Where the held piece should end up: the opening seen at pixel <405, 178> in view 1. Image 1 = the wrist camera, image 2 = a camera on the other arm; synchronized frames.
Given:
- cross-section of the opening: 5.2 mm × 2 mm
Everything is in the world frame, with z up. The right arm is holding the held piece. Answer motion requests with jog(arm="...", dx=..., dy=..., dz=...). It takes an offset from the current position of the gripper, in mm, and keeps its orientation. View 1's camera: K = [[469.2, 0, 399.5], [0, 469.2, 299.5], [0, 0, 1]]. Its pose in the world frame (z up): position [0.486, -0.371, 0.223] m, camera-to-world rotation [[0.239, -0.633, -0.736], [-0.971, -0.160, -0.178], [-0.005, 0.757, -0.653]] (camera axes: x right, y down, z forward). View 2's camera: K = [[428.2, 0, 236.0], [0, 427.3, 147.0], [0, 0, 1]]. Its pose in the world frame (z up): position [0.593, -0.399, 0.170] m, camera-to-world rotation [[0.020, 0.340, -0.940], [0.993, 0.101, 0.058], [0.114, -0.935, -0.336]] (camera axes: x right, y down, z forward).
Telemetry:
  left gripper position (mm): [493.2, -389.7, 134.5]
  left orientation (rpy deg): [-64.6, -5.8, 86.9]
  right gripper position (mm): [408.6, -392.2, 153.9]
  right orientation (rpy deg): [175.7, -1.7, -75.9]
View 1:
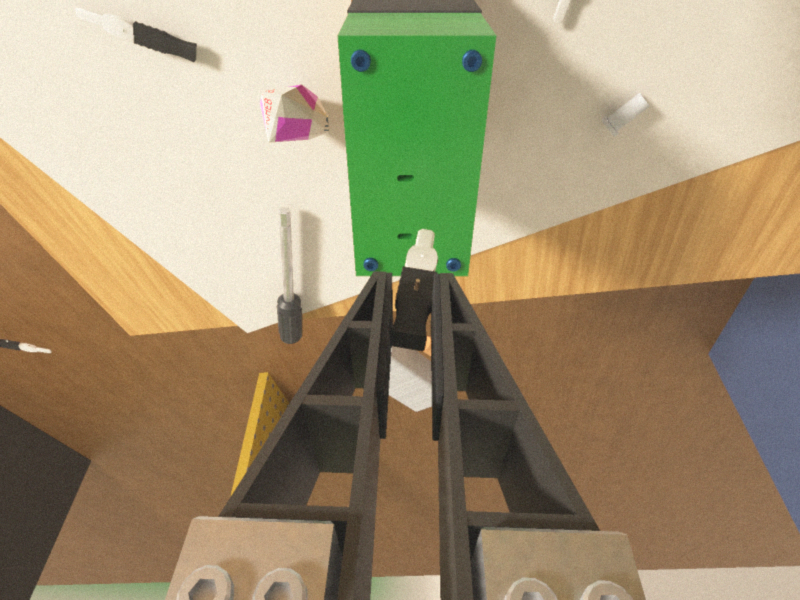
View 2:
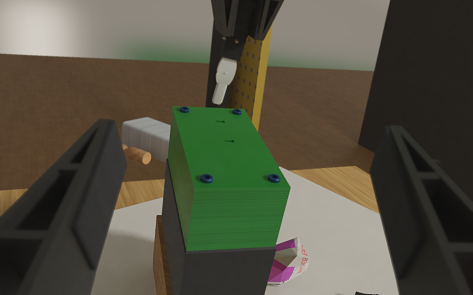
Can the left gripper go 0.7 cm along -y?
jog(arm="left", dx=0.0, dy=-7.0, dz=0.0)
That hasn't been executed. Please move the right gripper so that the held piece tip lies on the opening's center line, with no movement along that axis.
jog(arm="right", dx=7.4, dy=8.0, dz=-1.5)
